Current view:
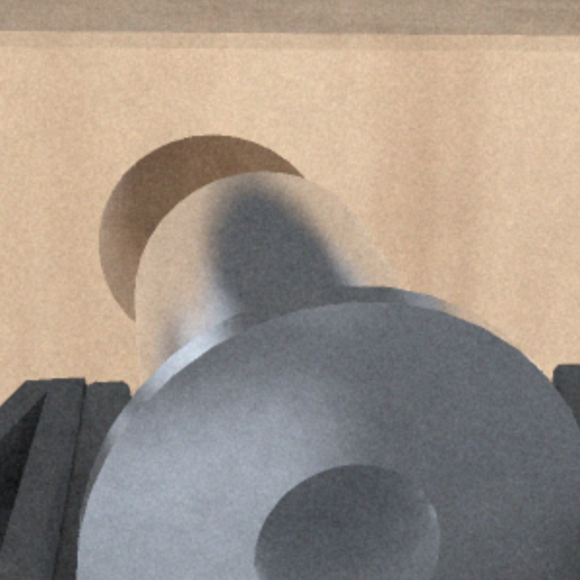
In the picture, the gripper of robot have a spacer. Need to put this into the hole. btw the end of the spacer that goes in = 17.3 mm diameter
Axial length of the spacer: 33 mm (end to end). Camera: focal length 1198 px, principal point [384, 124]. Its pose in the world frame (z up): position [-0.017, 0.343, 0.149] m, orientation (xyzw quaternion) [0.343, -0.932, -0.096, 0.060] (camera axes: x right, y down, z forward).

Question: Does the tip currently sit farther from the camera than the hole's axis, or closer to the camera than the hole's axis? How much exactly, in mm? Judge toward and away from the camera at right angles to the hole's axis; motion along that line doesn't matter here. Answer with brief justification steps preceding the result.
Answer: Tip at [259, 290], hole at [214, 246]
Gap along the axis ≈ 21.1 mm
Pushed straight in, it lands at [272, 205]
Its miss has a component of 52.8 px closer to the camera
Scale that way ≈ 10.85 px/mm
Offset = 52.8 / 10.85 = 4.9 mm
Final answer: Closer, 4.9 mm

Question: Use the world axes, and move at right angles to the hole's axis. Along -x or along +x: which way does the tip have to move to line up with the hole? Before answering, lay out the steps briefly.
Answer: Move right ≈ -4.2 mm, along [-0.89, -0.46, 0.00]
Move farther from the camera ≈ 4.9 mm, along [-0.46, 0.89, 0.00]
x: -4.2 × -0.89 + 4.9 × -0.46 = 1.5 mm
Final answer: +x

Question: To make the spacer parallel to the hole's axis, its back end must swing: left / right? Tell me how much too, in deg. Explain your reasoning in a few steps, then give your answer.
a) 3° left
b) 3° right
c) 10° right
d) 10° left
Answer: Tip at [259, 290]
30 mm back along its center line: [335, 512]
If it were straight, that would be at [224, 519]
The difference has a component of 107.4 px right
At about 21.39 px/mm, that's 107.4 / 21.39 = 5.0 mm
Its back end leans asin(5.0 / 30) = 10° that way, so its tip points left
Final answer: d

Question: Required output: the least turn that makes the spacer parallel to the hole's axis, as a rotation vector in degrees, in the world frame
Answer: [-6, 8, 0]

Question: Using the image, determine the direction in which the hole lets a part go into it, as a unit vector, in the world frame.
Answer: [0.00, 0.00, -1.00]

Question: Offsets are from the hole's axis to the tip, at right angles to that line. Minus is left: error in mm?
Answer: 4.2 mm
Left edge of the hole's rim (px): [100, 222]
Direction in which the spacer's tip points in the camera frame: [-0.22, -0.22, 0.95]
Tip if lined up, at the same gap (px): [187, 341]
